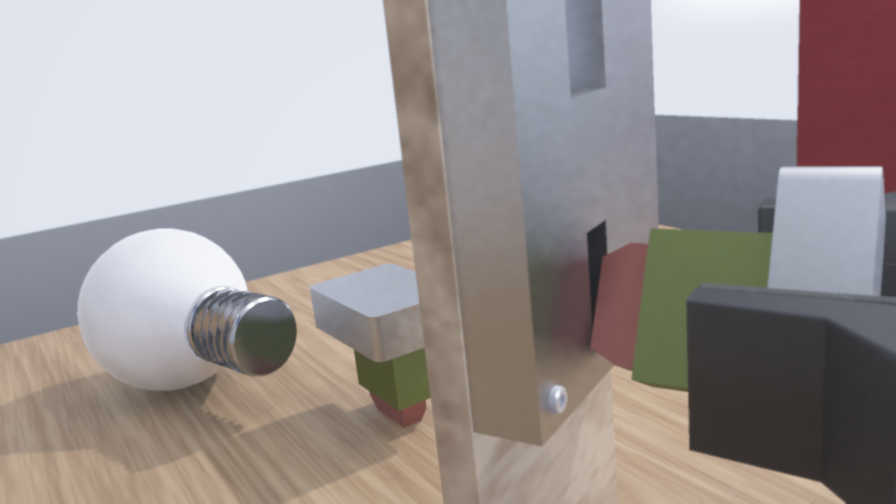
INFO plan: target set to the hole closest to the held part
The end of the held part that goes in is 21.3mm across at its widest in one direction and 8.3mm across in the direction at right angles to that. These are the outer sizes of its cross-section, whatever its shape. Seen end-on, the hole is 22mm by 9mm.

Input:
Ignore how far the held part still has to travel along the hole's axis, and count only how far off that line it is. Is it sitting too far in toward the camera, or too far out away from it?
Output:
Too far out away from it

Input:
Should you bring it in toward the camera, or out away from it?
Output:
In toward the camera

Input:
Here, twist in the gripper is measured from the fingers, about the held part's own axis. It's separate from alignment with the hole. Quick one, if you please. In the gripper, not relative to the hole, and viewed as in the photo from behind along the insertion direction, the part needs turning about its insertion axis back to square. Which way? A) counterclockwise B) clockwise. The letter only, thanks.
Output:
A

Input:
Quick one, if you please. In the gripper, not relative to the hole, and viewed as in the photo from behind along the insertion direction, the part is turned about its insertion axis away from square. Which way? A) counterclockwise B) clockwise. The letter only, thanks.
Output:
B

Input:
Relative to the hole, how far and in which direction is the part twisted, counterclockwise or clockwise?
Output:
It's twisted 30° clockwise.

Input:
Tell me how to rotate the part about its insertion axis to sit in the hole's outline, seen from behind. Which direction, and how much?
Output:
Counterclockwise, 30 degrees

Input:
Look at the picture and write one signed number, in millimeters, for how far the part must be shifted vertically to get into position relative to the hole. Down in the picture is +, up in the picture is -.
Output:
-3 mm

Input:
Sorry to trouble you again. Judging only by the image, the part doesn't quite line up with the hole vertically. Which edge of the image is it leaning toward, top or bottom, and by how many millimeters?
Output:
Bottom, 3 mm
